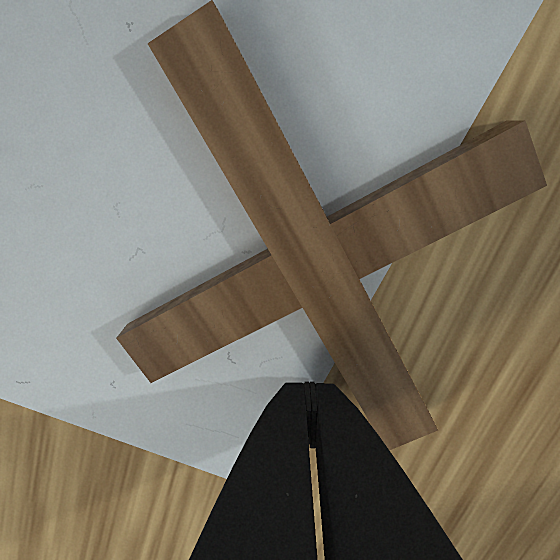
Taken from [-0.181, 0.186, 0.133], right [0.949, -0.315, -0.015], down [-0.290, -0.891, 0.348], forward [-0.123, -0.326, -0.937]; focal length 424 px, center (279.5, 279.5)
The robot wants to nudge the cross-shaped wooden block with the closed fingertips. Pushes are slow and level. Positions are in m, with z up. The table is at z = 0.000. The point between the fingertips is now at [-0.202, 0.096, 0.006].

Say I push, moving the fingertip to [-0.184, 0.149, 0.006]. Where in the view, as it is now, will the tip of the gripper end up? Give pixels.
[313, 247]

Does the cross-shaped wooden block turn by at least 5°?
No

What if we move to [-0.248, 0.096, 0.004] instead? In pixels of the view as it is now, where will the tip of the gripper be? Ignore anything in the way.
[190, 426]
